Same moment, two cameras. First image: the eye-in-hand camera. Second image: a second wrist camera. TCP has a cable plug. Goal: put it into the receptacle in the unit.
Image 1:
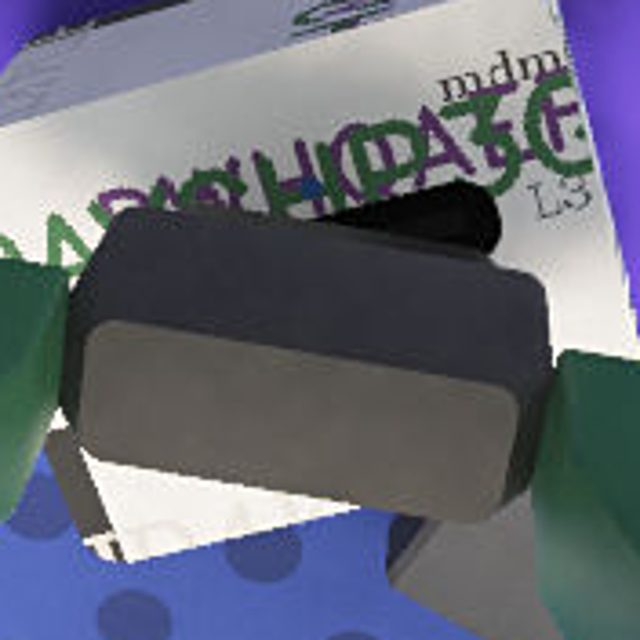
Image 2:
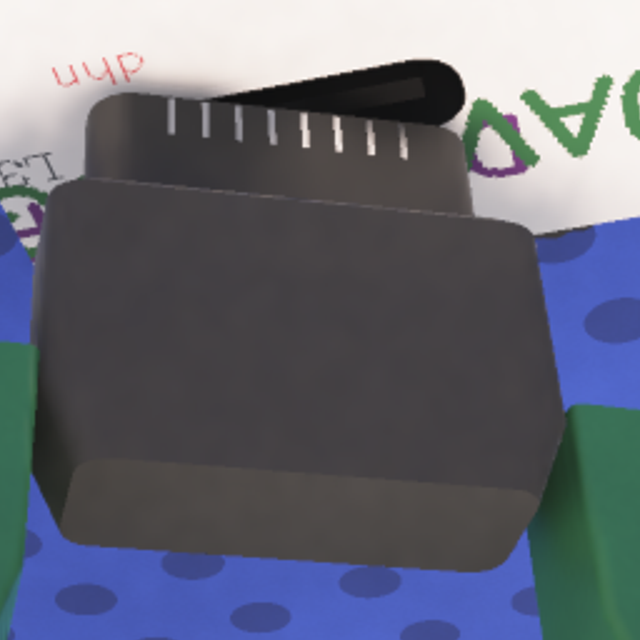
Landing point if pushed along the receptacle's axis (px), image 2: (275, 122)
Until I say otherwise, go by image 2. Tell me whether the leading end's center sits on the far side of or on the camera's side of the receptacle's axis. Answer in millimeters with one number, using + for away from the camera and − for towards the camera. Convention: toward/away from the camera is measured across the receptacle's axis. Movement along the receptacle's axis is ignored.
0.0
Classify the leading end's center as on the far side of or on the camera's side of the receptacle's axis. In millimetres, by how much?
0.0 mm
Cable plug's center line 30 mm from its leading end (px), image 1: (300, 405)
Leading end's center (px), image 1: (331, 264)
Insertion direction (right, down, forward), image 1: [0.04, -0.44, 0.90]
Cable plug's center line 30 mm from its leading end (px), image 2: (296, 473)
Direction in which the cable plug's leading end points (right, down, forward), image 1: [0.06, -0.41, 0.91]
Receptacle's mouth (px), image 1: (333, 256)
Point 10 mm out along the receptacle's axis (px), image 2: (278, 218)
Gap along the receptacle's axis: 1.9 mm
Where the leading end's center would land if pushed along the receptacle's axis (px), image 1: (332, 256)
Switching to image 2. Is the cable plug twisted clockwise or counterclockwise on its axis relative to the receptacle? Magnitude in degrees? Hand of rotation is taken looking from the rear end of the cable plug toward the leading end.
Clockwise, 26 deg
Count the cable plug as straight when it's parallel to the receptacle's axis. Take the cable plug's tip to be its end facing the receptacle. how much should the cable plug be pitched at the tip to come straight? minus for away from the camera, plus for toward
-2°
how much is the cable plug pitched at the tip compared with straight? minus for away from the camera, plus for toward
+2°
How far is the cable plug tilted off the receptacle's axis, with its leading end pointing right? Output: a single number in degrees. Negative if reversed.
-1
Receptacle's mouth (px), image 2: (274, 122)
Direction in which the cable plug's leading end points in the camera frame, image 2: [-0.03, -0.73, 0.68]
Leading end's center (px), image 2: (276, 139)
